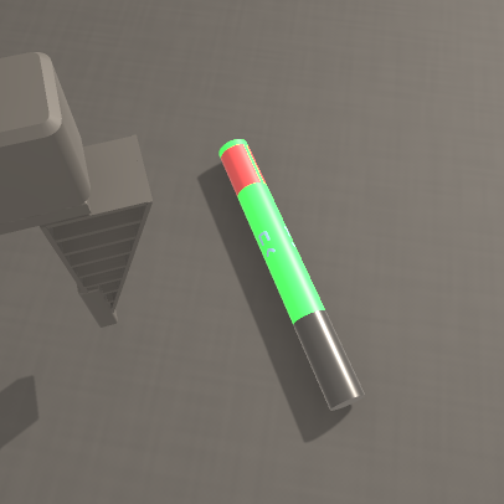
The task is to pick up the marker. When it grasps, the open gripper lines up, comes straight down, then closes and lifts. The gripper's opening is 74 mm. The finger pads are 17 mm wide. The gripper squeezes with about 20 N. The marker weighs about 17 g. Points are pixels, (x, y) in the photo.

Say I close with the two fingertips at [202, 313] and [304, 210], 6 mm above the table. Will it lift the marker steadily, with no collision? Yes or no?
Yes
